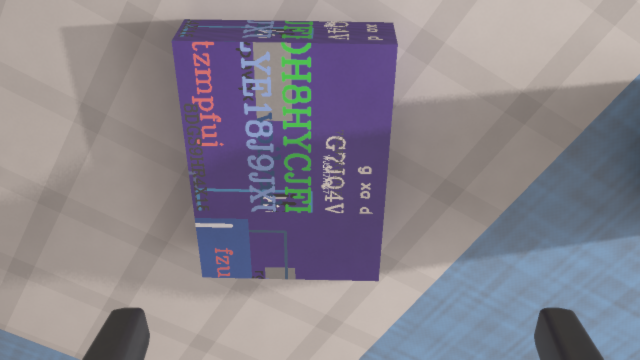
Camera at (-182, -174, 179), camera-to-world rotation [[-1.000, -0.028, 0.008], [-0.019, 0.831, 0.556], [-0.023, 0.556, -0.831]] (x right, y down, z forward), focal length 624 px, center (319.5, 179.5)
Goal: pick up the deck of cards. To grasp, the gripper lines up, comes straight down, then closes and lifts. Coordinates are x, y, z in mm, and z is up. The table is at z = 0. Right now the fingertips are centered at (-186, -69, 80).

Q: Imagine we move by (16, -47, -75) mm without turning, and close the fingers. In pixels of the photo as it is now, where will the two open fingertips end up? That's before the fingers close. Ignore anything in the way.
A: (133, 10) and (443, 5)

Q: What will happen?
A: A finger catches its edge, and pushes it aside.

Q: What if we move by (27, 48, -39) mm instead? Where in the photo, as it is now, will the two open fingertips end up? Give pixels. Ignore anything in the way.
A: (113, 334) and (385, 334)

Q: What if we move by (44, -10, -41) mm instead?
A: (21, 181) and (341, 179)
